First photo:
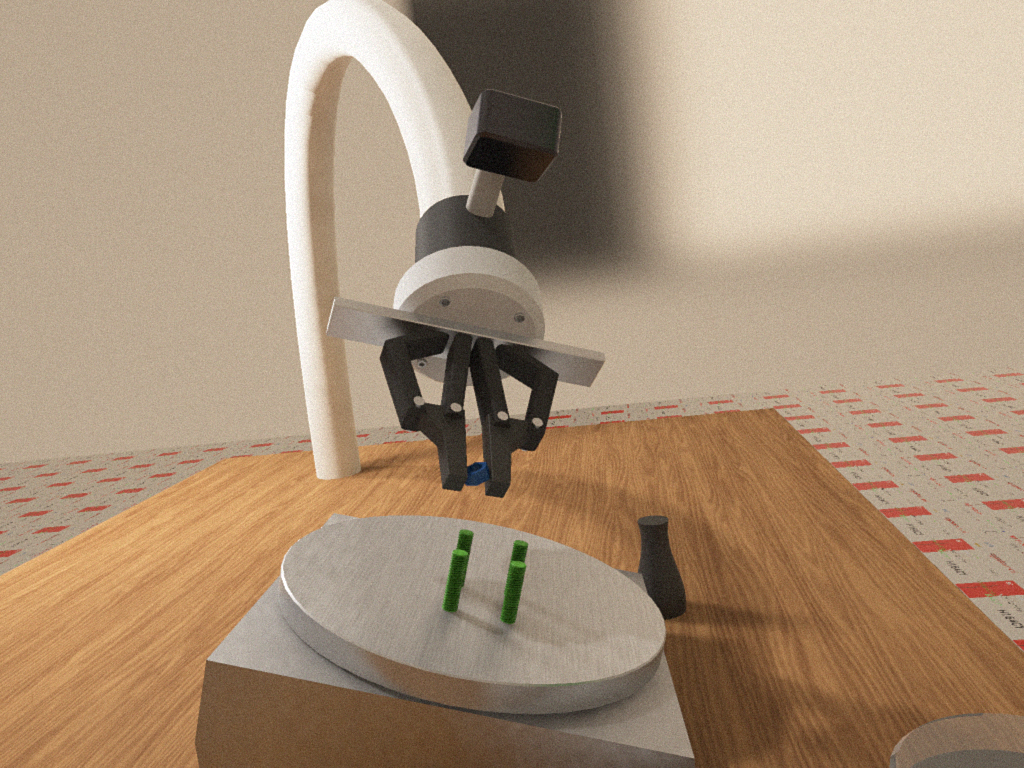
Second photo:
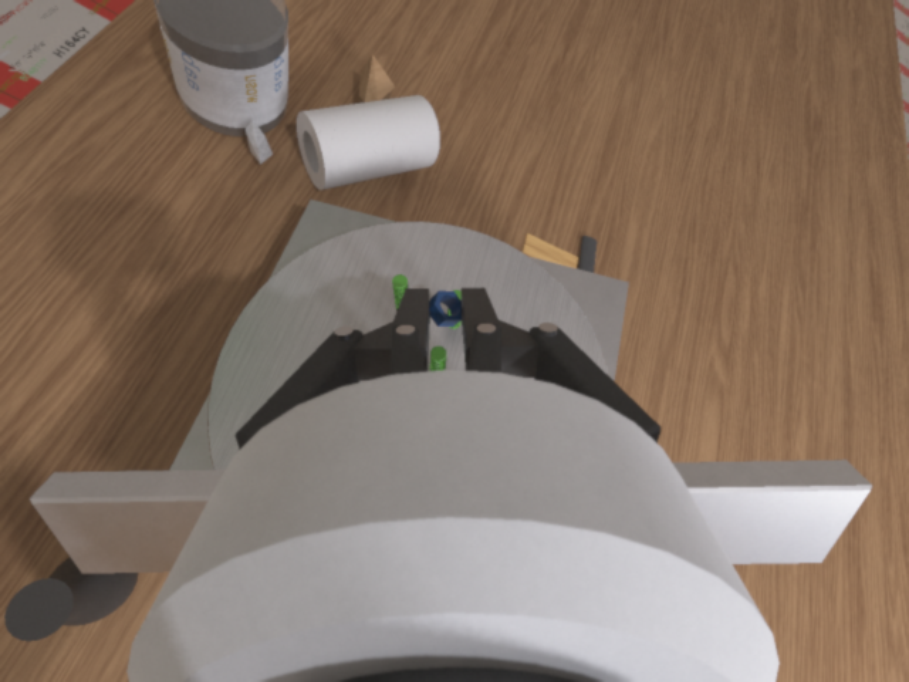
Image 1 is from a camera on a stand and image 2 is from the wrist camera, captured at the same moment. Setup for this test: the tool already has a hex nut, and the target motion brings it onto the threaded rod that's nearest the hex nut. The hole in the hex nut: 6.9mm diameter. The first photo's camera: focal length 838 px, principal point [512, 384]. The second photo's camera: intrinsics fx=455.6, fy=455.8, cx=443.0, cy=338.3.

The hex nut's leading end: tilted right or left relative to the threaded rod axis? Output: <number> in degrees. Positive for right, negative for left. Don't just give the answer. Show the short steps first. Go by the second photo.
Leading end at [441, 312]
10 mm back along its center line: [459, 298]
If it were straight, that would be at [442, 296]
The difference has a component of 17.5 px right
At about 3.5 px/mm, that's 17.5 / 3.5 = 5.0 mm
Its tail end leans asin(5.0 / 10) = 30° that way, so its leading end points left
Final answer: -30
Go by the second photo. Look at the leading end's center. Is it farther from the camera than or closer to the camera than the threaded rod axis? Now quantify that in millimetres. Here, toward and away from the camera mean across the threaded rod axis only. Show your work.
The second photo: leading end at [441, 312], threaded rod at [438, 353]
The first photo: leading end at [478, 479], threaded rod at [466, 531]
Let g be the gap along the axis, d the offset away from the second photo's camera, and s the offset to the right in the second photo
s ≈ 0.1 mm
In the second photo it looks 12.3 mm out along the axis: 0.37 g + 0.93 d = 12.3
In the first photo it looks 20.3 mm out along the axis: 0.95 g - 0.32 d - 0.06 s = 20.3
Solving: g = 22.8 mm, d = 4.2 mm
Final answer: farther, 4.2 mm
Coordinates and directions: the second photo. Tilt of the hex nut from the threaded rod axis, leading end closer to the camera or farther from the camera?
closer
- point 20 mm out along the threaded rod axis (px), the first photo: [475, 483]
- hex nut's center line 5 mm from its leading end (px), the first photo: [474, 468]
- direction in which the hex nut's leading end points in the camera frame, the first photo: [0.31, 0.90, 0.30]
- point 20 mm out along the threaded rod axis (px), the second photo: [440, 328]
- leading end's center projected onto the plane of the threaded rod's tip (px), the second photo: [439, 342]
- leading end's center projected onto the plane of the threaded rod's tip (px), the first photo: [467, 535]
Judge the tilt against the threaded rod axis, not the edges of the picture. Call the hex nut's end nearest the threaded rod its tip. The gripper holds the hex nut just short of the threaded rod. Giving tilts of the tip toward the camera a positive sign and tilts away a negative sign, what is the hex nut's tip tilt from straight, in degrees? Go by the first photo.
-11°
